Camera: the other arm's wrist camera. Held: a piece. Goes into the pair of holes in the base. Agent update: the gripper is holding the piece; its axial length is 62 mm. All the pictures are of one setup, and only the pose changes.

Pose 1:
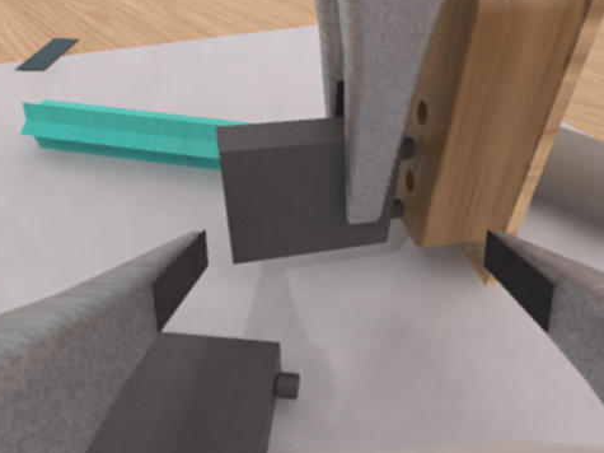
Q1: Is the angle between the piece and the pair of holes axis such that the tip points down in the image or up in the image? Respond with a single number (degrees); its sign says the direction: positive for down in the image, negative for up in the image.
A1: -1
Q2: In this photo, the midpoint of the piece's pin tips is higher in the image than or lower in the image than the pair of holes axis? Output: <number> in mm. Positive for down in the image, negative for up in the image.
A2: +10.0
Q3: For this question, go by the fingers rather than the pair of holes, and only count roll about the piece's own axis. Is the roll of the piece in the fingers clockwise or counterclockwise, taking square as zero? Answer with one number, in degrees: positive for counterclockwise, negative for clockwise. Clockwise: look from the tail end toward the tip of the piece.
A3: -5
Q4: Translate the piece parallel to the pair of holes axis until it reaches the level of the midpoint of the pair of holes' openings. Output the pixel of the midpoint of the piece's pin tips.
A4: [410, 178]
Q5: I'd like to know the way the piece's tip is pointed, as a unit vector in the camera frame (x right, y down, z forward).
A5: [0.97, -0.13, 0.22]

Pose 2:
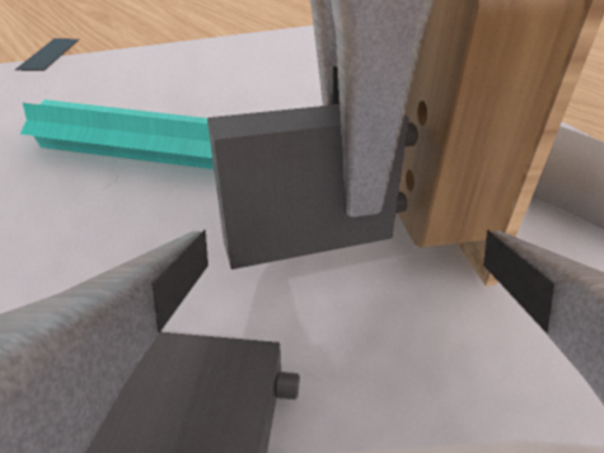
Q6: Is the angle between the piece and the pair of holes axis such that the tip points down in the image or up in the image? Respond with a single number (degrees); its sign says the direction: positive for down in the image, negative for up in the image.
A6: -3
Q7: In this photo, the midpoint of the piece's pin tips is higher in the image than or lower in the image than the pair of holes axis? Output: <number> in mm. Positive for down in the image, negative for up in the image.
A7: +6.6
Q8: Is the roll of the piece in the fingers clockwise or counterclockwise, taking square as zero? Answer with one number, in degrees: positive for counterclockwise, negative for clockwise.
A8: 0
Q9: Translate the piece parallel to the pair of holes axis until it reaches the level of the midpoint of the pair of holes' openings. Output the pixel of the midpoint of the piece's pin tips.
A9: [417, 168]
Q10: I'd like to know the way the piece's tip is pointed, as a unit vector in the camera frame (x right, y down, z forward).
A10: [0.94, -0.17, 0.28]

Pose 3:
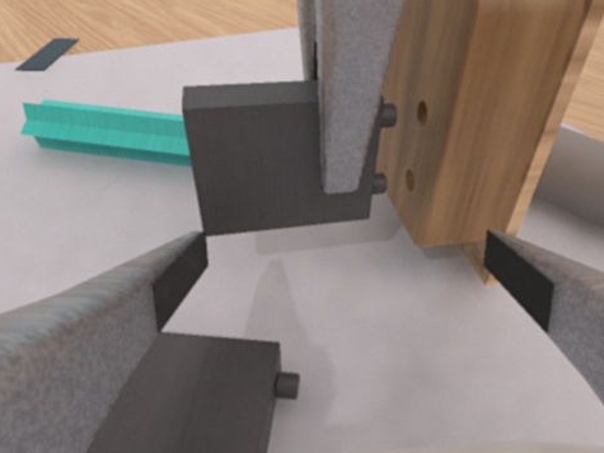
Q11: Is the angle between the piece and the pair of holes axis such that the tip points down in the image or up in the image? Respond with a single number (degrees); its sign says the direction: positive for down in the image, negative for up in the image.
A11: 0
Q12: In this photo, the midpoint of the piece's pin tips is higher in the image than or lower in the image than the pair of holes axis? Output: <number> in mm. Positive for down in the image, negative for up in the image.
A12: 0.0
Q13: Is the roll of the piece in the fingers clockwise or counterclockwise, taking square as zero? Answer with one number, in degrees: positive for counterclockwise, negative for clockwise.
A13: 0
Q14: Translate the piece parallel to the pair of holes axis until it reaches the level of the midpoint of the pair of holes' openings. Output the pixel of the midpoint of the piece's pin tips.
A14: [415, 148]
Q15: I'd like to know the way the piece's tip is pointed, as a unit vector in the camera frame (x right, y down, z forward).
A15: [0.97, -0.11, 0.19]

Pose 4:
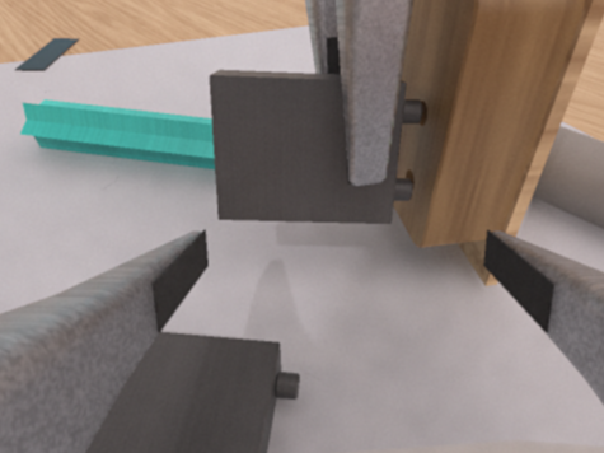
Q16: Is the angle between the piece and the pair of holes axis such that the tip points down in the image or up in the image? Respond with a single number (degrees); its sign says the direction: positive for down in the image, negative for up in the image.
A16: +6
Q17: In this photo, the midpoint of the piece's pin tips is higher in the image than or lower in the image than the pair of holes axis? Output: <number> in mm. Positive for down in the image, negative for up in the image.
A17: +1.2
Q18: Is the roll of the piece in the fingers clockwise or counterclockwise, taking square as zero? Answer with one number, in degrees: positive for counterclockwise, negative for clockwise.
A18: -1
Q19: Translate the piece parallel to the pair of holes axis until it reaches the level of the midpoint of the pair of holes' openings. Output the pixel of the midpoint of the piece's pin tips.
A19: [423, 151]
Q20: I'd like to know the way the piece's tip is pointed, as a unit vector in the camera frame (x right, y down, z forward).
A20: [1.00, 0.02, 0.05]

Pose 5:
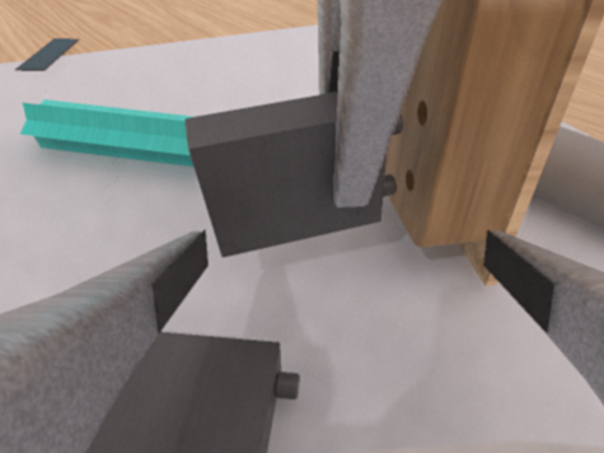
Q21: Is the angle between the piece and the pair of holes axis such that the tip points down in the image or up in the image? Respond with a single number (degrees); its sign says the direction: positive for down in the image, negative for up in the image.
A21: -7
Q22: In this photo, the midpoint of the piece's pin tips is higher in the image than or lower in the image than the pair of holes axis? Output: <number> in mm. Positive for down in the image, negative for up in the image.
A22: +1.4
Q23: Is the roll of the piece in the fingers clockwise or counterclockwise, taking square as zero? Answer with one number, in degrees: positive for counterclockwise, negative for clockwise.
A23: -6
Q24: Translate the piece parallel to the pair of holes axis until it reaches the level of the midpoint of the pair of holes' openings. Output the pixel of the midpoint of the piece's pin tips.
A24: [417, 152]
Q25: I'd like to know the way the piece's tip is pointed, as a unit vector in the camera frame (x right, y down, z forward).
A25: [0.96, -0.22, 0.17]

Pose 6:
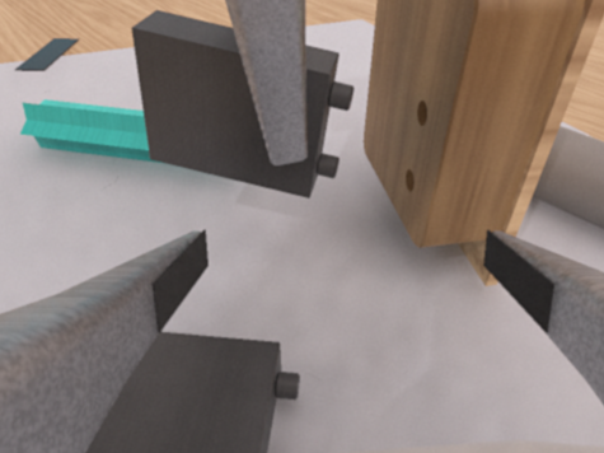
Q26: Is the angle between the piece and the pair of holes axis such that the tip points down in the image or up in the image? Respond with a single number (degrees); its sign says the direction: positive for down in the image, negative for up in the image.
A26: +18
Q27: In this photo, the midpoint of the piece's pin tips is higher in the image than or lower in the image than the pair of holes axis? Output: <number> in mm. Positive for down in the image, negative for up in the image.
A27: -5.8
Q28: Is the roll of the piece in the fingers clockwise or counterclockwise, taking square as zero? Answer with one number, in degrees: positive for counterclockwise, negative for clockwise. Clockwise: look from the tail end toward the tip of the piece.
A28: -6
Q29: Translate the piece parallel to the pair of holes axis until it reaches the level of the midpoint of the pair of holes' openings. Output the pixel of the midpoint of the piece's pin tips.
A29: [420, 130]
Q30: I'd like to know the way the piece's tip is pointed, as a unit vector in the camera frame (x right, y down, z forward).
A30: [0.97, 0.24, -0.03]

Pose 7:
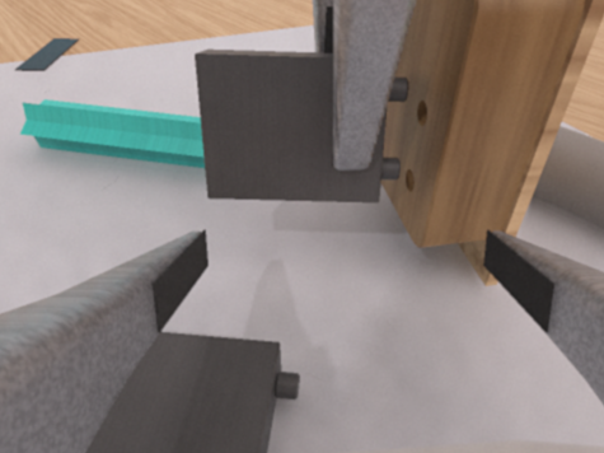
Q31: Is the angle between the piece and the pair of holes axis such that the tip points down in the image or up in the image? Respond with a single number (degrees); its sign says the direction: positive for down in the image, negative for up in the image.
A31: +6
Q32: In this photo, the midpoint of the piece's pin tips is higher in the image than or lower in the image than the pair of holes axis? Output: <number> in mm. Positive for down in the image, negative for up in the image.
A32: -6.0
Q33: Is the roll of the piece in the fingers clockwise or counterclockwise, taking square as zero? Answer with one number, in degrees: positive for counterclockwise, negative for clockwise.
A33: +14
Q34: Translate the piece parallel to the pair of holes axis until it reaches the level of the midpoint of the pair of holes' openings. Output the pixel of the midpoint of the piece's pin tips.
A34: [420, 129]
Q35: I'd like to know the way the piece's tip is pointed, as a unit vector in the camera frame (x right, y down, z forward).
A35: [1.00, 0.02, 0.02]

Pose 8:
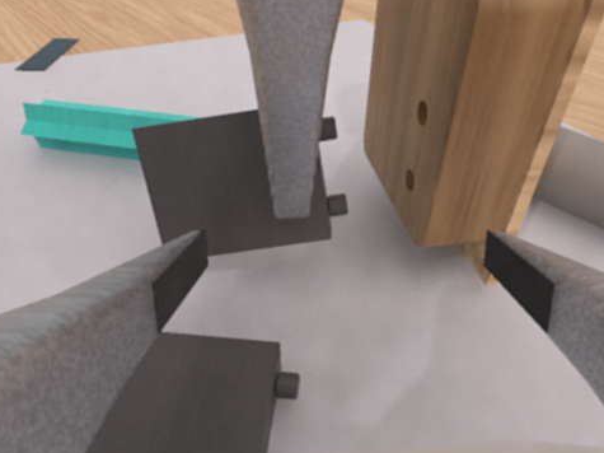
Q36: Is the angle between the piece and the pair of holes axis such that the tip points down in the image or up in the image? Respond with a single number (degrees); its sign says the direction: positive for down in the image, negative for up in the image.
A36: -4
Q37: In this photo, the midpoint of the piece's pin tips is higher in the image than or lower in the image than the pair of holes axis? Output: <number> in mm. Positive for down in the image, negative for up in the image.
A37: +3.8
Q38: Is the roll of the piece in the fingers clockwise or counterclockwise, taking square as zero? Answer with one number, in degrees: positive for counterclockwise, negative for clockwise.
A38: +24
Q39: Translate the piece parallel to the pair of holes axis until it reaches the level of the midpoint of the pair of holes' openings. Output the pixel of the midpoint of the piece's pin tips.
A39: [413, 160]
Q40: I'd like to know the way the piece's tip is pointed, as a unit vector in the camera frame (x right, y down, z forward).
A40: [0.99, -0.14, -0.04]
